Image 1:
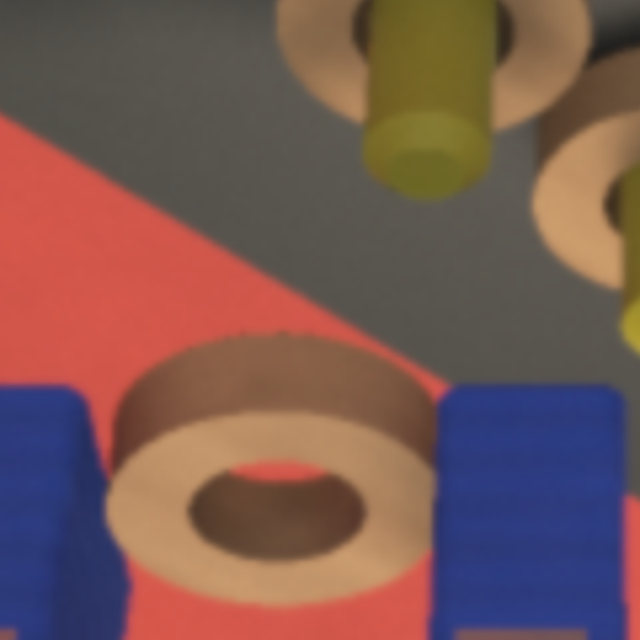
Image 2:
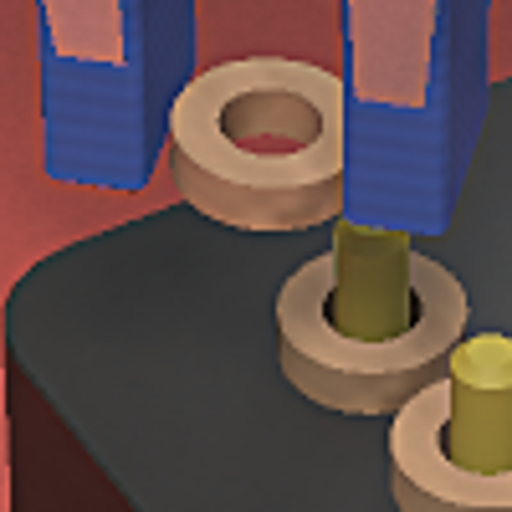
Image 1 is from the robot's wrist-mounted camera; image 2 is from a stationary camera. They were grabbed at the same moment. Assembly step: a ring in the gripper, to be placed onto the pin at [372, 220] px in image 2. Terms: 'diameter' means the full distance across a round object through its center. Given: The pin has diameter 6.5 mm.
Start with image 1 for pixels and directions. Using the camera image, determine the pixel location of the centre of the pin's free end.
(425, 174)
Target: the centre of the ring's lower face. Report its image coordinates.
(279, 430)
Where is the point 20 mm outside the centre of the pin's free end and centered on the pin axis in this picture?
(408, 508)
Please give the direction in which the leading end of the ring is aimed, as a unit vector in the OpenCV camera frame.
[-0.05, -0.77, 0.64]
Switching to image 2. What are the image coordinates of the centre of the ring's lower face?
(268, 168)
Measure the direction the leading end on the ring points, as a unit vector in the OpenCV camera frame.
[-0.07, 0.80, 0.60]
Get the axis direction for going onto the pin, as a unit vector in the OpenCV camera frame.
[-0.02, 0.81, 0.59]
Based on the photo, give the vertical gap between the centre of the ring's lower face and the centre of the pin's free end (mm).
10.4
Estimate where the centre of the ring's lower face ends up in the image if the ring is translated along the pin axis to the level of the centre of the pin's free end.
(269, 263)
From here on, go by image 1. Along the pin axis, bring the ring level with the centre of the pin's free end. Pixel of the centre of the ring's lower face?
(294, 267)
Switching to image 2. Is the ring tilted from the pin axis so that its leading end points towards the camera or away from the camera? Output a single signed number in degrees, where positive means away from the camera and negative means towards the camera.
1
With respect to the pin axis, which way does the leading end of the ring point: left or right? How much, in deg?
3° left
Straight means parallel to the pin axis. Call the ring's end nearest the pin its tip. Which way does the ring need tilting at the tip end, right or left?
Right
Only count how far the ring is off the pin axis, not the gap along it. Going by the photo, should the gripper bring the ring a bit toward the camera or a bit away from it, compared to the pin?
A bit away from the camera, 5.3 mm.
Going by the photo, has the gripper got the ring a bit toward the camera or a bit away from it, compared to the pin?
A bit toward the camera, 5.3 mm.
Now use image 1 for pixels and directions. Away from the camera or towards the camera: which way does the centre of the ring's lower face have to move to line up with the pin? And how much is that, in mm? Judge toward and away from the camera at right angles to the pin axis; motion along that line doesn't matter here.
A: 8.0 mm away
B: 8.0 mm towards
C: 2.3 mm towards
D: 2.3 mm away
B
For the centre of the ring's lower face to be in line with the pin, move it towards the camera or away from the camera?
towards
